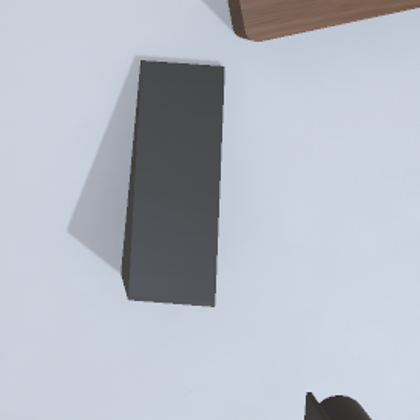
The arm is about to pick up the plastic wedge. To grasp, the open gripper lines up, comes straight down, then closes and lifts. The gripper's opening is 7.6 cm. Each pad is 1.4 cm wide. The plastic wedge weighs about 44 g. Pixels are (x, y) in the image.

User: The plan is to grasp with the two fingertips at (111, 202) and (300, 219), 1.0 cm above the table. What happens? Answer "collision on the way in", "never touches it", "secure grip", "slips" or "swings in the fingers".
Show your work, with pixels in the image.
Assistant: Way in: clear.
The fingers overlap it by 1.2 cm from their tips.
Width at the pads: 3.3 cm
Once gripped, the pads press on it head-on.
Weight: about 44 g
Center of mass: (171, 207), 0.0 cm horizontally from the middle of where it's gripped
The pads can hold that.
Answer: secure grip
